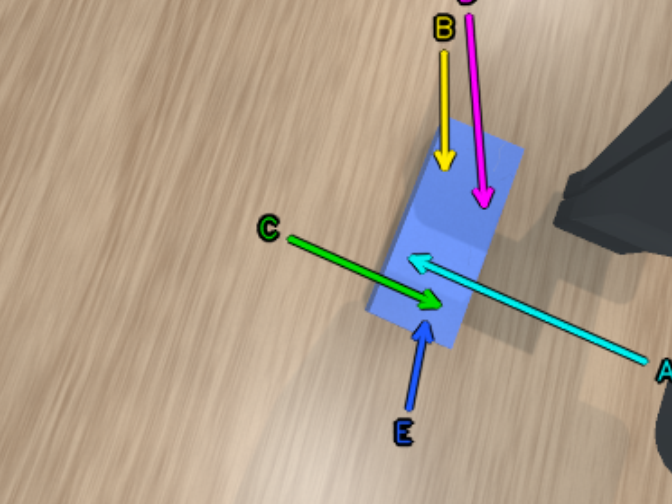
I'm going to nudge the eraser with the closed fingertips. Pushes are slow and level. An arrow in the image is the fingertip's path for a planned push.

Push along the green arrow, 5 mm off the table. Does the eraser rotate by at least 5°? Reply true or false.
true
